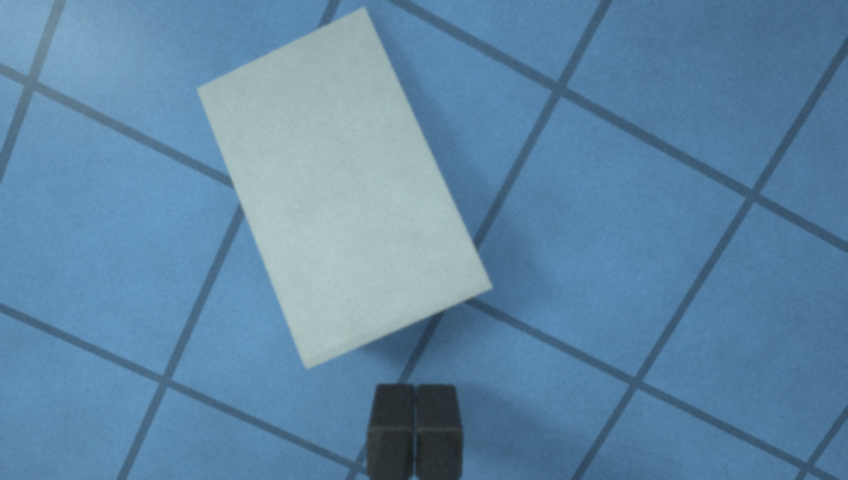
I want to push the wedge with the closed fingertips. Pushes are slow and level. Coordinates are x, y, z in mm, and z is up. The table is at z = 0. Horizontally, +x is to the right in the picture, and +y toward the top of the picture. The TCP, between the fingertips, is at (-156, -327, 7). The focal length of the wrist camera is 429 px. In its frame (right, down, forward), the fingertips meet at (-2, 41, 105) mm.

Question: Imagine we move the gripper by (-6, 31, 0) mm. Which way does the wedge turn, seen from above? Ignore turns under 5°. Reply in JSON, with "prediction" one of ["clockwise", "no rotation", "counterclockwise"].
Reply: {"prediction": "no rotation"}

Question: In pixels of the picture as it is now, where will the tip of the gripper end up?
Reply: (390, 281)

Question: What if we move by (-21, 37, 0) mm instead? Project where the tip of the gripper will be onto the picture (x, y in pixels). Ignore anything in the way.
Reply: (326, 256)

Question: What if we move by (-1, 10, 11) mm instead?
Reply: (411, 390)

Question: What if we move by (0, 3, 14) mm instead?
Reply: (415, 430)
